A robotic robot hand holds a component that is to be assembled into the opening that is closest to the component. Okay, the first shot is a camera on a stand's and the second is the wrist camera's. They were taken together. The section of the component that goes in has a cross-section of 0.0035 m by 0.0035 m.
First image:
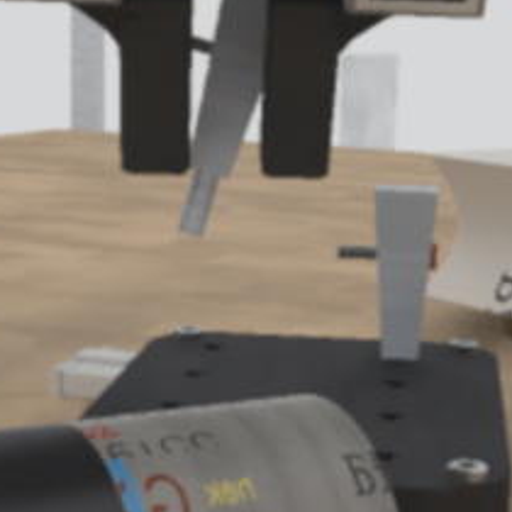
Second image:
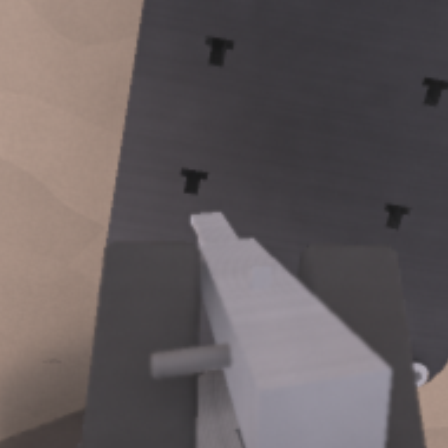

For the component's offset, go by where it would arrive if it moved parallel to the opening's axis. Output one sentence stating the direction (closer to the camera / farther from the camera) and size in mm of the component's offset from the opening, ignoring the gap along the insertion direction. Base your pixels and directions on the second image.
The component is 5.5 mm closer to the camera.
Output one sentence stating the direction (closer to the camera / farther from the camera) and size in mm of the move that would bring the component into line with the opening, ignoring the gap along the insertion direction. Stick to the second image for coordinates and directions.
Move it 5.5 mm farther from the camera.
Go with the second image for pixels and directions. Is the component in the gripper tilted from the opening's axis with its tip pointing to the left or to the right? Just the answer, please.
Left
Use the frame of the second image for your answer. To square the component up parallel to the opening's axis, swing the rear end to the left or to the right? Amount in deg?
14.8° left
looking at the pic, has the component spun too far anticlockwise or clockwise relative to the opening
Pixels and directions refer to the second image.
anticlockwise
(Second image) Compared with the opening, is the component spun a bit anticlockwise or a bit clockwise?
anticlockwise
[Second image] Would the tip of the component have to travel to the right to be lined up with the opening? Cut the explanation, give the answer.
No
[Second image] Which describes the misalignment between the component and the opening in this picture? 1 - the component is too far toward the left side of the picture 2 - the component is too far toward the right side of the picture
2
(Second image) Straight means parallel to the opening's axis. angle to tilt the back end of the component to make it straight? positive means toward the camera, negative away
-5.4°
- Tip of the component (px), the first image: (190, 235)
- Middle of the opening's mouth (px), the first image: (171, 406)
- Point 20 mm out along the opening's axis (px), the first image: (173, 262)
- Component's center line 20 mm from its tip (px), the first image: (230, 95)
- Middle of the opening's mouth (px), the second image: (192, 182)
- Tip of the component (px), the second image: (205, 227)
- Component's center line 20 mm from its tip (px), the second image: (258, 315)
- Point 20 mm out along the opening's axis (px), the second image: (186, 254)
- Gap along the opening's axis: 23.1 mm
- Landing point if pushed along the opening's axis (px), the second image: (209, 147)
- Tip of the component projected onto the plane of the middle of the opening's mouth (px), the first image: (187, 396)
